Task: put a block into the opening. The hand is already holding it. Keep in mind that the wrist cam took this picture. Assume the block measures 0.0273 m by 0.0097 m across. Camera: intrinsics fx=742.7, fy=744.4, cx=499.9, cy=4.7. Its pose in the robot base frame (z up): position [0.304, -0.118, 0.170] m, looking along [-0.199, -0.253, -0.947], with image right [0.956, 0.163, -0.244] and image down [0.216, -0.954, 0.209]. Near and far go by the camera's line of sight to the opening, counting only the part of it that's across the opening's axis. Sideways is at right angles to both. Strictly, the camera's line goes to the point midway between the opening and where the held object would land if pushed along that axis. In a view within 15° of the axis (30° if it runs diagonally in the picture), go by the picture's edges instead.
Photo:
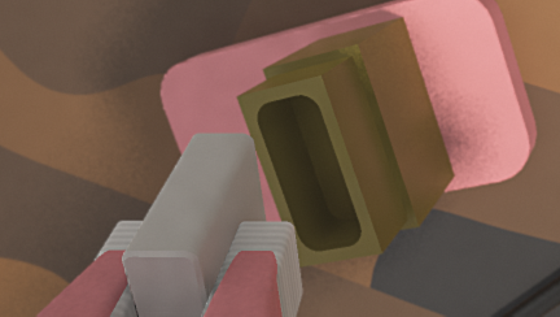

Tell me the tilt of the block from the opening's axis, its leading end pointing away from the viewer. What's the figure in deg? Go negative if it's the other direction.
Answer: 2
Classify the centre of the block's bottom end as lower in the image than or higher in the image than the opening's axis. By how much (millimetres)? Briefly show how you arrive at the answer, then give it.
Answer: Leading end at [234, 199], opening at [309, 175]
Gap along the axis ≈ 22.8 mm
Pushed straight in, it lands at [303, 145]
Its miss has a component of 26.6 px toward the top of the picture
Scale that way ≈ 5.15 px/mm
Offset = 26.6 / 5.15 = 5.2 mm
=> 5.2 mm higher
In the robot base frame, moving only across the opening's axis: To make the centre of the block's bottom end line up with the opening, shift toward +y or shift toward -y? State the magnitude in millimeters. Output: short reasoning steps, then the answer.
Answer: Move toward the bottom of the picture ≈ 5.2 mm, along [0.77, -0.63, 0.00]
Move away from the viewer ≈ 3.3 mm, along [-0.63, -0.77, 0.00]
y: 5.2 × -0.63 + 3.3 × -0.77 = -5.8 mm
=> 5.8 mm -y
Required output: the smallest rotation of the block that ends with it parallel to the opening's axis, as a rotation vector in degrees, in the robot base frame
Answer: [-11, -17, 0]
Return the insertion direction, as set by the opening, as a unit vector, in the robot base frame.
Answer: [0.00, 0.00, -1.00]
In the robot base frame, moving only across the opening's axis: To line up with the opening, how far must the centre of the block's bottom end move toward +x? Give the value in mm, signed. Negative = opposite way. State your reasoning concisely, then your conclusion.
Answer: Move toward the bottom of the picture ≈ 5.2 mm, along [0.77, -0.63, 0.00]
Move away from the viewer ≈ 3.3 mm, along [-0.63, -0.77, 0.00]
x: 5.2 × 0.77 + 3.3 × -0.63 = 1.9 mm
=> 1.9
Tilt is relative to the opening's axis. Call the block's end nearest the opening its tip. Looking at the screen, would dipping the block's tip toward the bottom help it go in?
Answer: Yes
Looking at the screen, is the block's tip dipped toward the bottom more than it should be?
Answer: No
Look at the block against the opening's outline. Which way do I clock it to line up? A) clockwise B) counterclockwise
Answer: B
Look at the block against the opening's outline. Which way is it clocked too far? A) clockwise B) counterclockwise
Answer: A
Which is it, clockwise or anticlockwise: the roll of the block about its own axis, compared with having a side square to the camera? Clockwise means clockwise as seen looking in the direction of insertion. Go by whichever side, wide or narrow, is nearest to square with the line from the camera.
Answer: anticlockwise
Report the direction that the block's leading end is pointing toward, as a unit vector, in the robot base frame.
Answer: [-0.29, 0.19, -0.94]
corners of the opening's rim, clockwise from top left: [251, 106], [313, 91], [366, 243], [304, 254]
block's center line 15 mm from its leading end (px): [203, 268]
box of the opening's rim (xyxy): [251, 91, 366, 254]
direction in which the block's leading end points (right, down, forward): [-0.01, -0.44, 0.90]
